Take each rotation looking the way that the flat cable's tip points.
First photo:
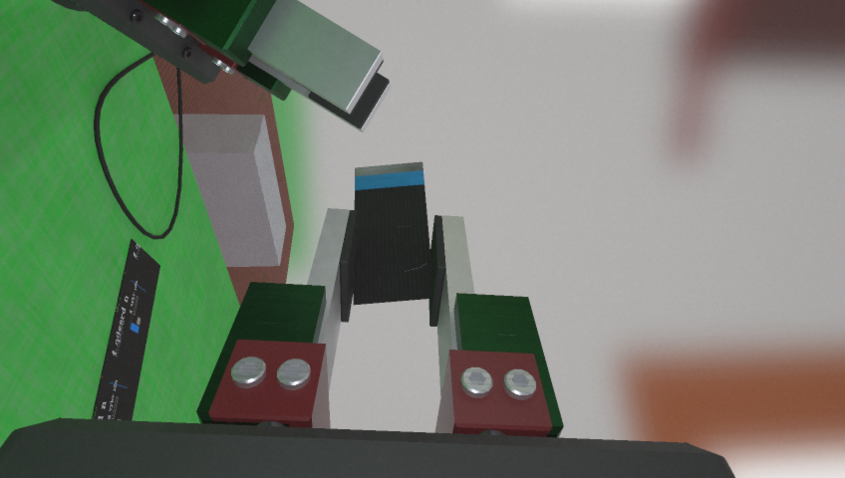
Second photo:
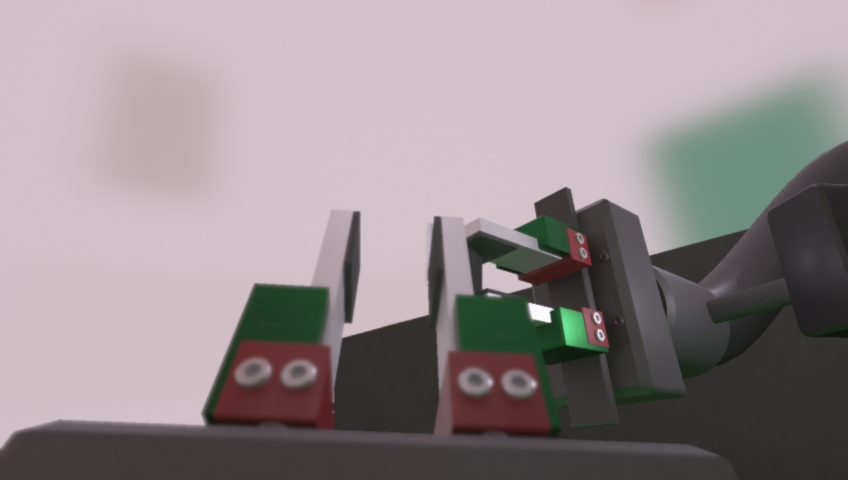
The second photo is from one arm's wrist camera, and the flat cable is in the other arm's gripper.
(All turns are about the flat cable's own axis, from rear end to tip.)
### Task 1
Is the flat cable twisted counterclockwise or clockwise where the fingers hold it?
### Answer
Counterclockwise

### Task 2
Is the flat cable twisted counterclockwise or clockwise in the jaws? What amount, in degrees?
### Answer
8° counterclockwise
